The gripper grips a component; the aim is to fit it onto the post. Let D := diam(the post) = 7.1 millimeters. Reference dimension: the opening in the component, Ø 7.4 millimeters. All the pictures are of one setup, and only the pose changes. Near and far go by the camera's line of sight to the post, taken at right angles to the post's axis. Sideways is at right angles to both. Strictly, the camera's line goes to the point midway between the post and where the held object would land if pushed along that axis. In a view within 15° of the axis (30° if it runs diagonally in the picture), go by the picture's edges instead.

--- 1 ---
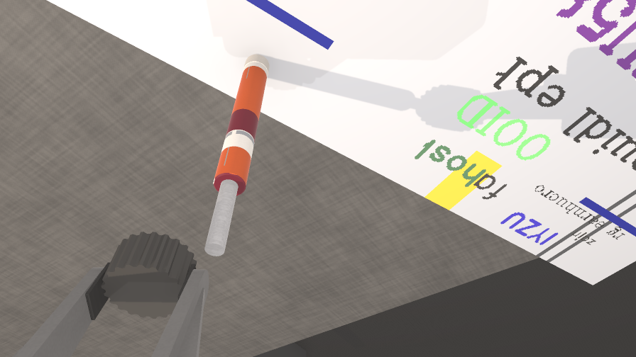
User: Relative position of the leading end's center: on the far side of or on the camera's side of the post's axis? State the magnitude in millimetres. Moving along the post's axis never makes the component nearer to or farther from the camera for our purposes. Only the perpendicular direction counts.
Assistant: camera's side, 0.2 mm

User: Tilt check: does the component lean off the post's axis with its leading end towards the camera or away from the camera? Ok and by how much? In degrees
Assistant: away, 4°

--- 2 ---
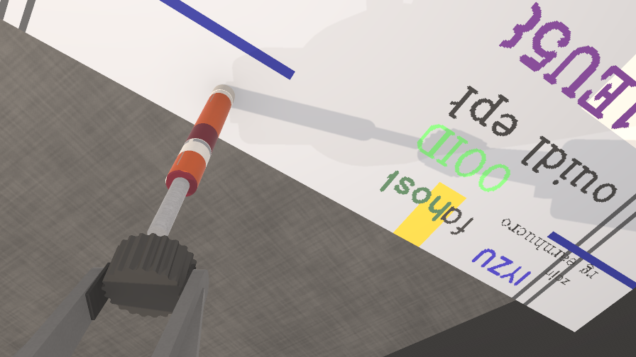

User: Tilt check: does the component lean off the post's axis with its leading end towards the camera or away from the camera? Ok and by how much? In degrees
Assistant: towards, 9°

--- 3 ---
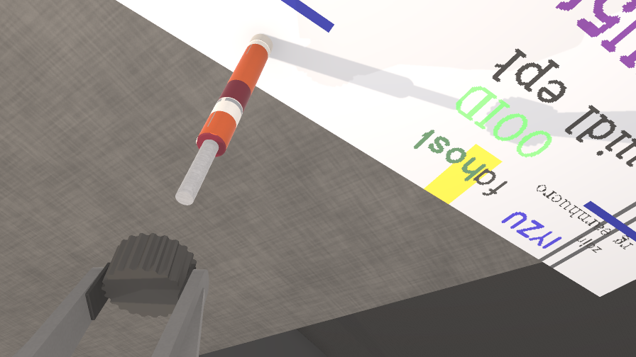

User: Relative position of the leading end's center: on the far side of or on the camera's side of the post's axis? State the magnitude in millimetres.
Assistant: camera's side, 1.4 mm

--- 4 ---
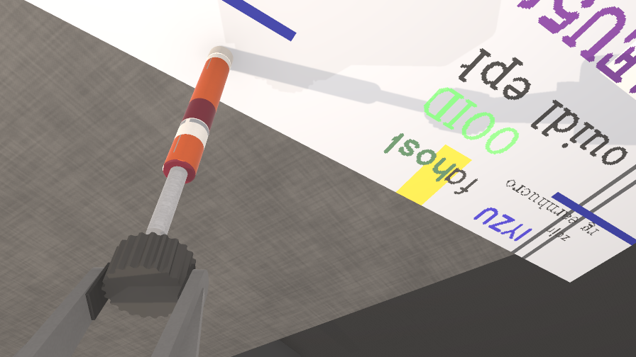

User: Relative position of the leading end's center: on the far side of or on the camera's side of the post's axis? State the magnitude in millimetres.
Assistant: camera's side, 2.5 mm

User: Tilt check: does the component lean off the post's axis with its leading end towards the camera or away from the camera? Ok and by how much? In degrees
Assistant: away, 3°

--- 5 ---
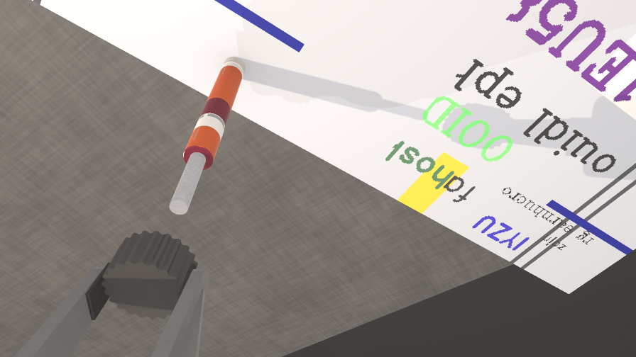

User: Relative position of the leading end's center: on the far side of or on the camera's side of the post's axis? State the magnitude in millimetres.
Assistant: camera's side, 1.3 mm

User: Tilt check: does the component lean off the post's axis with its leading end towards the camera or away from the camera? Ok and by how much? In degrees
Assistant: away, 1°

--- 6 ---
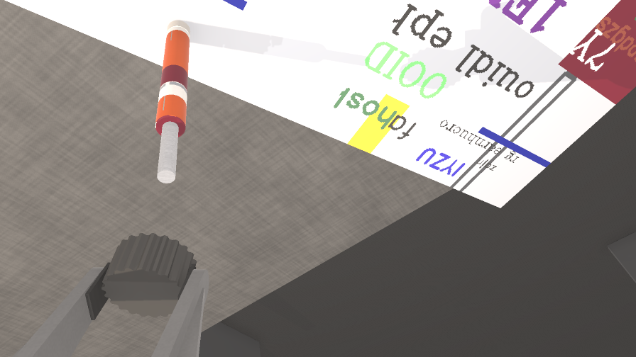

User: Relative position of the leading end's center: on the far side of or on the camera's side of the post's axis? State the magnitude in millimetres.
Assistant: camera's side, 2.6 mm
